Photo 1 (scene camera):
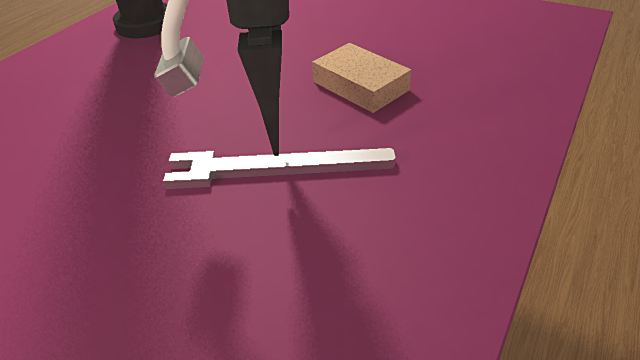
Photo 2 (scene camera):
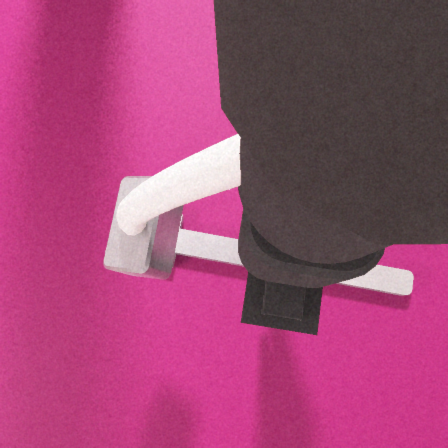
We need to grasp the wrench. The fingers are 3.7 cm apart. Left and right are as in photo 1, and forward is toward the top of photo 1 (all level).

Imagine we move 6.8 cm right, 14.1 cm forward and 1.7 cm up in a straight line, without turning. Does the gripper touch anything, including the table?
No
